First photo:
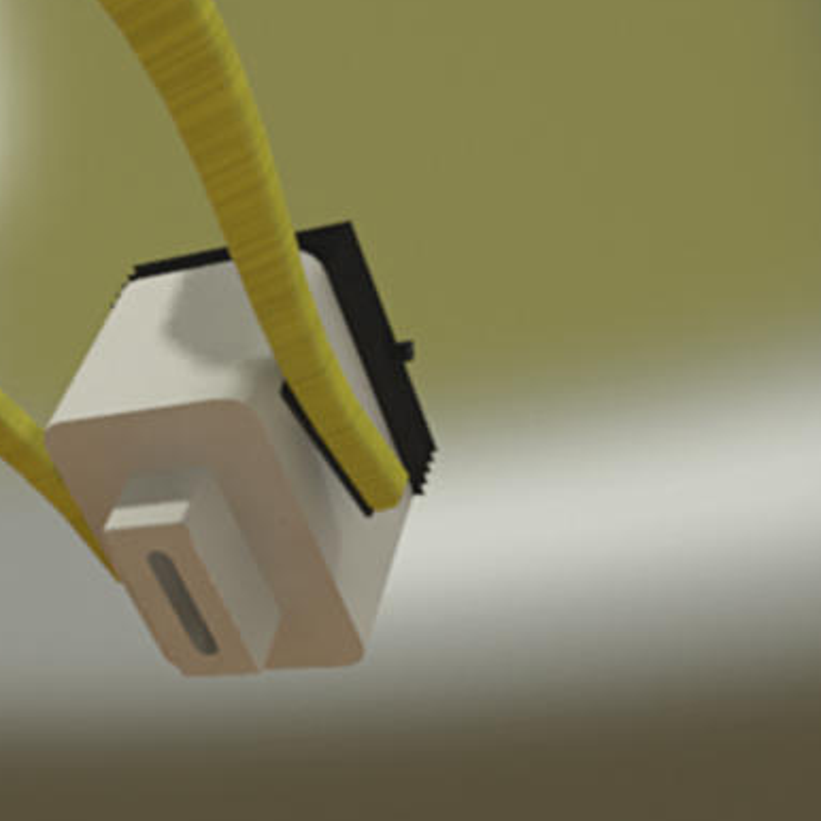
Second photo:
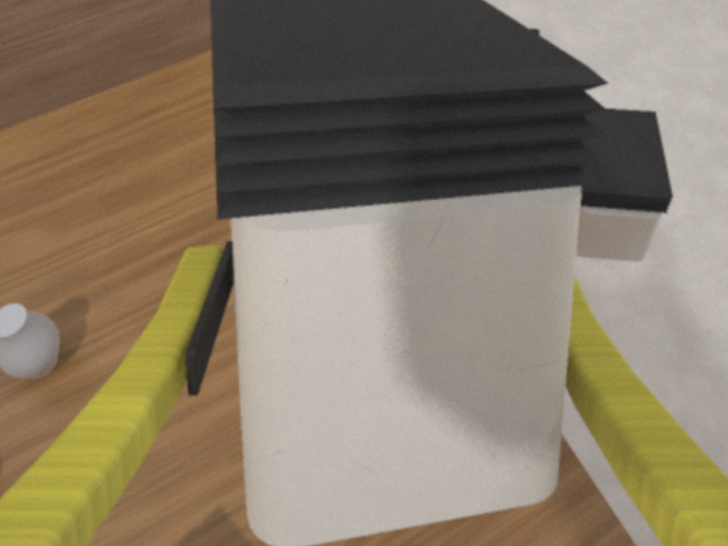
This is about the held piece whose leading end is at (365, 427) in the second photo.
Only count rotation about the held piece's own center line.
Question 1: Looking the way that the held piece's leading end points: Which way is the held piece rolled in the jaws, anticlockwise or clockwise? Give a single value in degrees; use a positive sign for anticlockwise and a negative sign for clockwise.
12
